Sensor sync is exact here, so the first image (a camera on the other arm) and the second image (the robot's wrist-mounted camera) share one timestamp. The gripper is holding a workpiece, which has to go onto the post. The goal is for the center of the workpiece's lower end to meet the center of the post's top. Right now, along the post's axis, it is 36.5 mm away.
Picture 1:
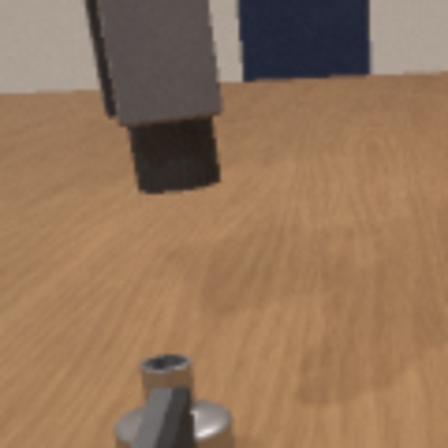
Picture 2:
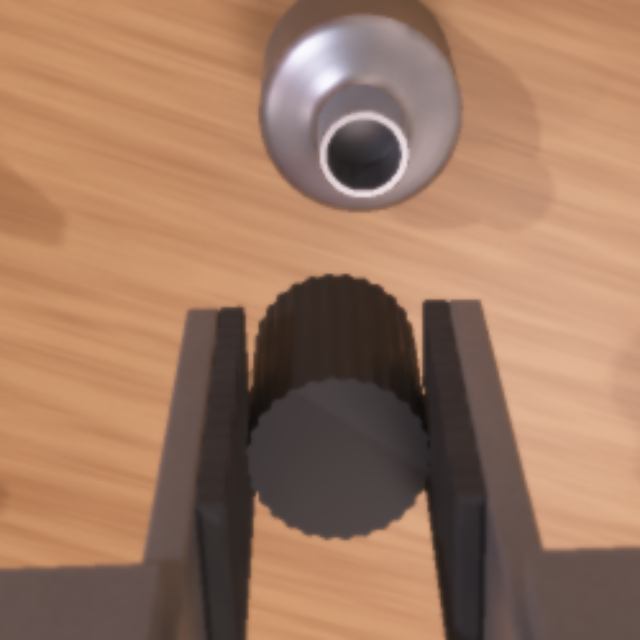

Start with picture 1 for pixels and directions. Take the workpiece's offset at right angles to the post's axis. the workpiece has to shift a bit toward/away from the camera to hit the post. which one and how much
away, 3 mm
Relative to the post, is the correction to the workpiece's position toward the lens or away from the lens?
Away from the lens
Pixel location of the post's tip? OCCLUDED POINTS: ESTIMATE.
(165, 362)
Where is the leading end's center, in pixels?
(180, 185)
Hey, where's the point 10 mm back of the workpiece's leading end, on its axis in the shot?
(171, 131)
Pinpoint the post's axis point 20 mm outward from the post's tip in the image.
(153, 268)
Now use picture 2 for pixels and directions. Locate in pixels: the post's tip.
(363, 155)
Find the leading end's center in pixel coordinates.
(335, 348)
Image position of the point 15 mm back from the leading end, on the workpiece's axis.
(337, 416)
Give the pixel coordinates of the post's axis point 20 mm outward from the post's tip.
(369, 220)
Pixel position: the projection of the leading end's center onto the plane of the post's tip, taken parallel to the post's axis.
(331, 209)
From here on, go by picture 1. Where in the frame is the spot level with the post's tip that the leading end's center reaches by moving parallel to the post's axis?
(200, 363)
